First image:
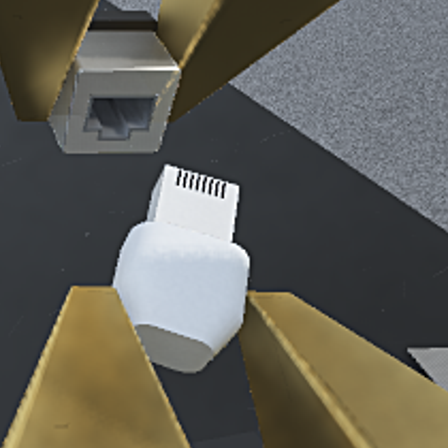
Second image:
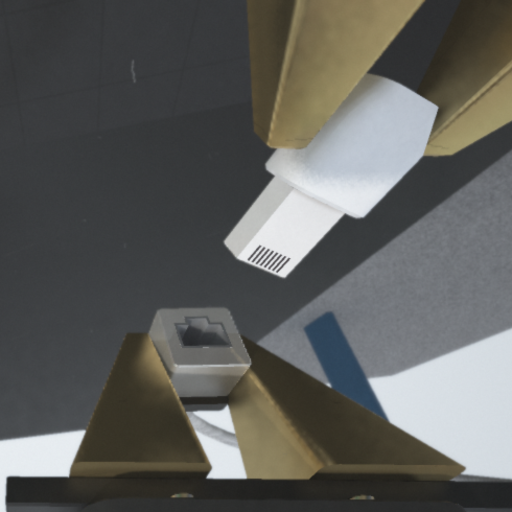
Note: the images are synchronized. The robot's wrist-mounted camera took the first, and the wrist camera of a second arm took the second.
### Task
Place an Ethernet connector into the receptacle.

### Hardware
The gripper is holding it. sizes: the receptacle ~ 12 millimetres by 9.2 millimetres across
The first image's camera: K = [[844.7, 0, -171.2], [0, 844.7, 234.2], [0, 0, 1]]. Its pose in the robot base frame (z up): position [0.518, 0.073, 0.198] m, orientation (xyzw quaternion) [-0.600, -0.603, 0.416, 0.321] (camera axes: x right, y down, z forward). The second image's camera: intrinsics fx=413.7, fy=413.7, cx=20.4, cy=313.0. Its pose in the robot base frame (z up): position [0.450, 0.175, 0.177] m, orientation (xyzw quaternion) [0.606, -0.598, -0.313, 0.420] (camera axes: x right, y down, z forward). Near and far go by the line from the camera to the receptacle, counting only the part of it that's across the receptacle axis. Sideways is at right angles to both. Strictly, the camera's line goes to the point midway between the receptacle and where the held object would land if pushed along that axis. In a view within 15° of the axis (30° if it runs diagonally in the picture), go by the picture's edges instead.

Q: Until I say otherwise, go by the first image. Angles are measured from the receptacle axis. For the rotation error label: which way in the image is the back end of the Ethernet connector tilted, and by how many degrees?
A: Left, 26°

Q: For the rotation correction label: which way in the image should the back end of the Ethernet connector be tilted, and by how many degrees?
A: Right, 26°

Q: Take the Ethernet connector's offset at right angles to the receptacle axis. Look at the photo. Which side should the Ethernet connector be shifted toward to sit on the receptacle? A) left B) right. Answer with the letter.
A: A

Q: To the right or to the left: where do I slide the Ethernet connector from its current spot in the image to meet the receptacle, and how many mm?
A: To the left, 5 mm

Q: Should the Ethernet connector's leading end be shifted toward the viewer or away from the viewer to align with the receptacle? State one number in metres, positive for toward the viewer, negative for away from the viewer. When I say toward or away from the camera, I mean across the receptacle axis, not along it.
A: -0.003

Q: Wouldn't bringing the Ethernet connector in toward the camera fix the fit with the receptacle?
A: No
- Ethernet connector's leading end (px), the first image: [195, 187]
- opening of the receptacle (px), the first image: [119, 113]
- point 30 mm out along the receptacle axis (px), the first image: [169, 205]
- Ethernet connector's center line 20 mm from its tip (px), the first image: [178, 280]
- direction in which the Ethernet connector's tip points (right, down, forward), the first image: [0.37, -0.73, 0.57]
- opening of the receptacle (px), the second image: [202, 334]
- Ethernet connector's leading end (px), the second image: [253, 260]
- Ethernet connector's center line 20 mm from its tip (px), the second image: [332, 166]
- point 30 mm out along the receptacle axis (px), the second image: [248, 250]
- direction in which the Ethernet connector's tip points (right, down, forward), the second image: [-0.38, 0.74, 0.56]
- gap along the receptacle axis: 0.032 m
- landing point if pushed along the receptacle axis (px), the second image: [200, 351]
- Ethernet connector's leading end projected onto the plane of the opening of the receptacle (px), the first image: [136, 89]
